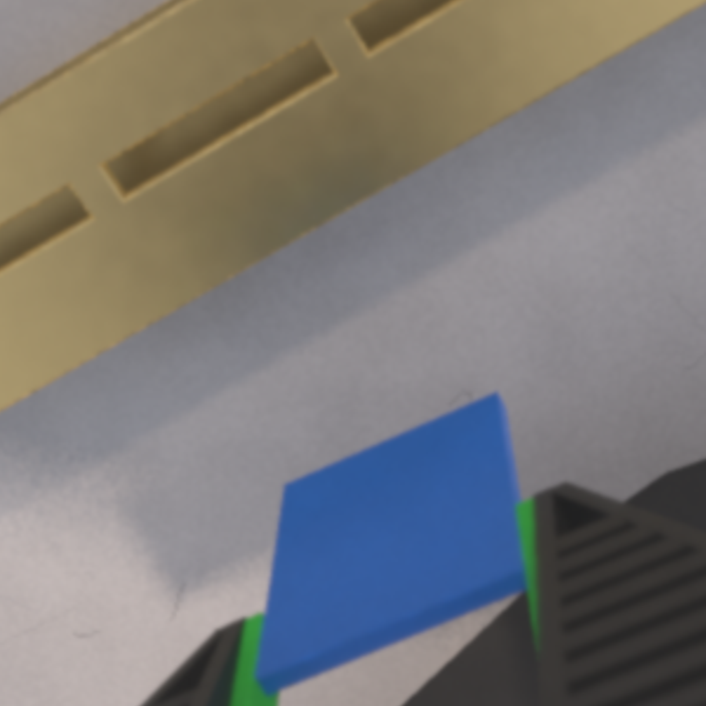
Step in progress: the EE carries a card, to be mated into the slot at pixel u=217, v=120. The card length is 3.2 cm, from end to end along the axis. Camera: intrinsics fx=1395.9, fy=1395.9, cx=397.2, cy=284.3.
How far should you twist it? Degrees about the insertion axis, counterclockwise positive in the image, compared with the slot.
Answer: +4
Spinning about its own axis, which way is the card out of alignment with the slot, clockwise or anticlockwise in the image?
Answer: It's out clockwise.
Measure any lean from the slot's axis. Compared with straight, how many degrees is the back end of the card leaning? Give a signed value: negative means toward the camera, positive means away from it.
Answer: +2°
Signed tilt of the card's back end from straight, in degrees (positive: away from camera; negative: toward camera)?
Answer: +2°
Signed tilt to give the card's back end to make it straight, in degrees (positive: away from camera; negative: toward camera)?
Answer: -2°
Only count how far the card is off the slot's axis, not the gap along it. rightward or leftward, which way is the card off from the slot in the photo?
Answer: rightward
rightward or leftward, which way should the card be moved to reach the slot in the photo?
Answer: leftward
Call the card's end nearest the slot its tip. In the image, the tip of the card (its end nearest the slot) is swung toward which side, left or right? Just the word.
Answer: right
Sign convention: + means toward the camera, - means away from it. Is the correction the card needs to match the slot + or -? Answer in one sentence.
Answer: The correction is +.
